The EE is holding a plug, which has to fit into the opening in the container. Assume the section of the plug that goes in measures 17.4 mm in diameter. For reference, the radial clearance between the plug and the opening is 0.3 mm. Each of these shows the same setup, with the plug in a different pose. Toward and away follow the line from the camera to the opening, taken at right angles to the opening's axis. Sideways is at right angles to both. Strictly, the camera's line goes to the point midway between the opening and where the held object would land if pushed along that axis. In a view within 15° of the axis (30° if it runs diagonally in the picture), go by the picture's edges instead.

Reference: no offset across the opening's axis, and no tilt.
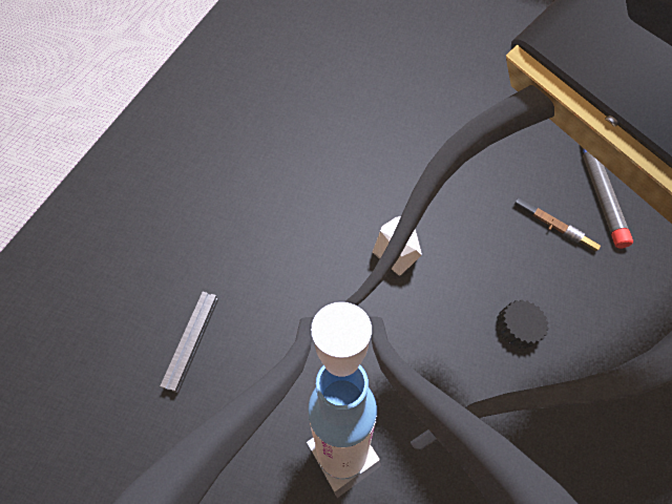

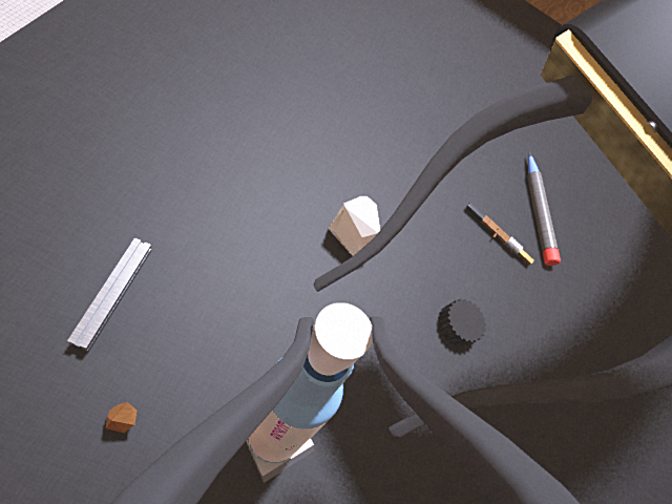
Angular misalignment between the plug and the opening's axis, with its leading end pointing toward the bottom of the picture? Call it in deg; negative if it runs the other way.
0

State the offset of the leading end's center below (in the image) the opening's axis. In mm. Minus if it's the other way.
0.0
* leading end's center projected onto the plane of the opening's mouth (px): [326, 356]
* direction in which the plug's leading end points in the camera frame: [-0.26, 0.56, 0.79]

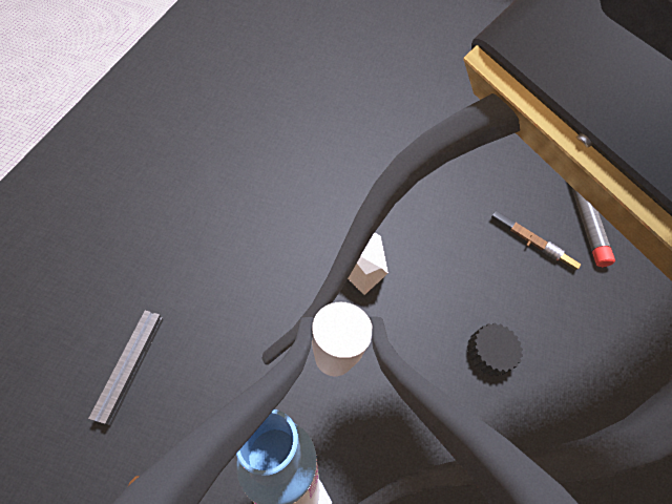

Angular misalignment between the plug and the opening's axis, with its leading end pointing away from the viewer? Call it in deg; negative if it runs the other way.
1

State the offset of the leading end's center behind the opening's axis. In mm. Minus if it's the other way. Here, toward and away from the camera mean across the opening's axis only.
19.6
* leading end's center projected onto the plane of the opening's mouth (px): [334, 369]
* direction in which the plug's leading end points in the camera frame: [-0.12, 0.60, 0.79]

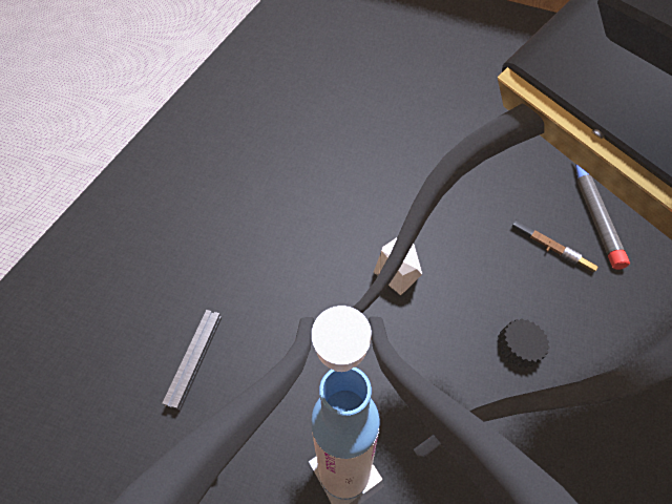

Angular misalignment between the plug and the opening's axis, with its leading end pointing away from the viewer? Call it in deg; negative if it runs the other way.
14

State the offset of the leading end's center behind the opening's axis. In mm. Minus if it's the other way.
1.4
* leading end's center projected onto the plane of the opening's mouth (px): [341, 385]
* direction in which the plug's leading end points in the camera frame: [0.00, 0.47, 0.88]

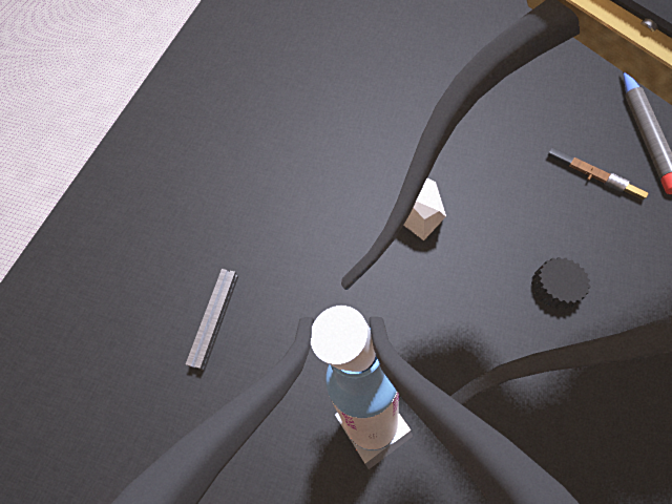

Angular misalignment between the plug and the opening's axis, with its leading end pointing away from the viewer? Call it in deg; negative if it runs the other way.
3

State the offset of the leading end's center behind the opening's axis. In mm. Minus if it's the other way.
-3.7
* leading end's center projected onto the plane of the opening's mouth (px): [358, 359]
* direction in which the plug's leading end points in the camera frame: [0.30, 0.46, 0.84]

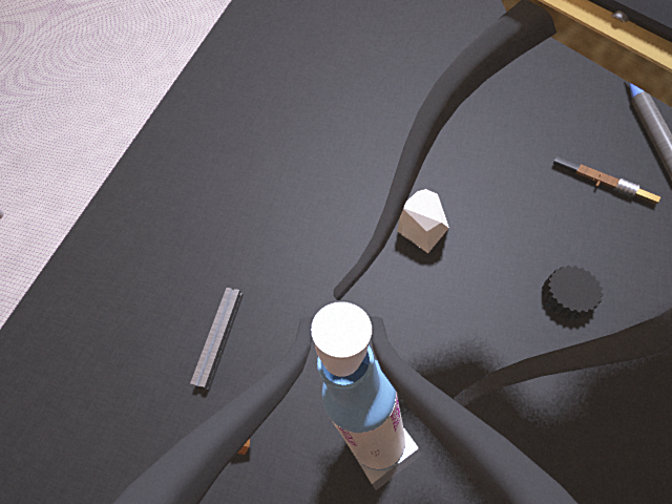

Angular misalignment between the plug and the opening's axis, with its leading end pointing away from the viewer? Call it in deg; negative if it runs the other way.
4

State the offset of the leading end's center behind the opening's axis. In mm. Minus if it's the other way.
-1.6
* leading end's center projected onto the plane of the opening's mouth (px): [344, 364]
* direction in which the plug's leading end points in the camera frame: [0.01, 0.60, 0.80]

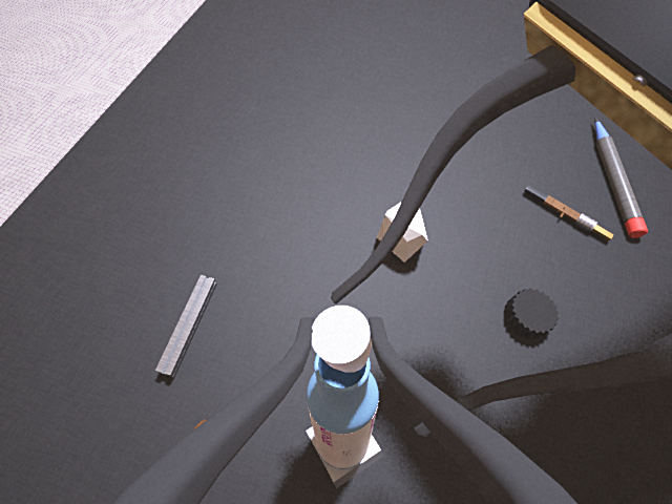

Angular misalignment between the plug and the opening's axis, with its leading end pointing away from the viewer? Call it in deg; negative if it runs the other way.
8
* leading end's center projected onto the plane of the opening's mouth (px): [349, 363]
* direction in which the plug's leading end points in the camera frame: [0.17, 0.48, 0.86]

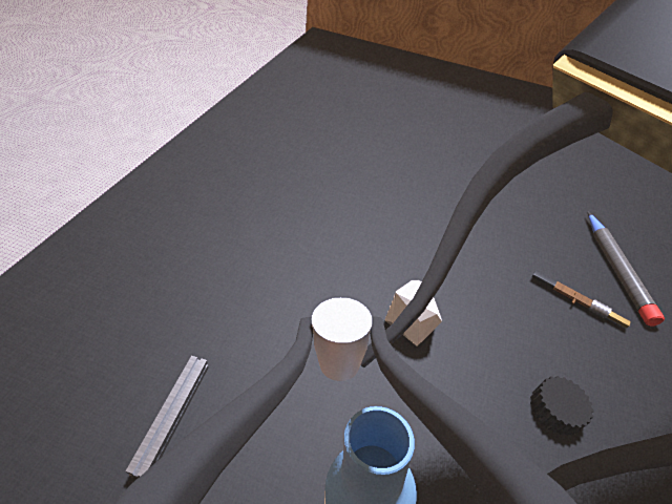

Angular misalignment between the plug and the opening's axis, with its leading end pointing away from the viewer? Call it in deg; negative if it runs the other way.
0

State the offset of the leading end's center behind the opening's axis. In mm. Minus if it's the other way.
23.1
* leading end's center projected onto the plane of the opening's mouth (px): [339, 367]
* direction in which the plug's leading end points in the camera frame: [-0.03, 0.79, 0.62]
